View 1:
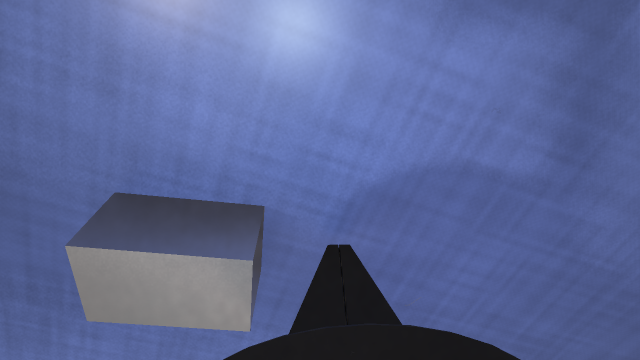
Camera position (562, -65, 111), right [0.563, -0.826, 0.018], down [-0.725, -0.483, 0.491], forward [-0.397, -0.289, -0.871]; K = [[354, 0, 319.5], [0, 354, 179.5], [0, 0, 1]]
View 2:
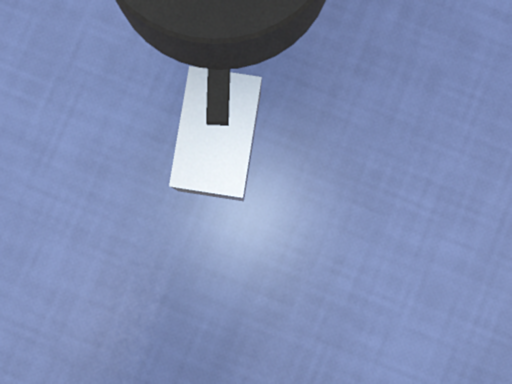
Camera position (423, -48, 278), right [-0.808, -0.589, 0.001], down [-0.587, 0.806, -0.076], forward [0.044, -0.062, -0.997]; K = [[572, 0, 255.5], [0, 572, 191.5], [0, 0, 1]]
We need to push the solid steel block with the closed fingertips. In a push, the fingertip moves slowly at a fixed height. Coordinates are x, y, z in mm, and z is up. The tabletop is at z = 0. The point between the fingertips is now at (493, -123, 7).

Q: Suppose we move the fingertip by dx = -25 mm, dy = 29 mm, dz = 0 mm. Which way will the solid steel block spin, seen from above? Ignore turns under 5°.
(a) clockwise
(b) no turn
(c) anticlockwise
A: a

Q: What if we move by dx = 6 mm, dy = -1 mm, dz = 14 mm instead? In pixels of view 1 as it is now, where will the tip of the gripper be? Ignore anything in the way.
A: (354, 266)
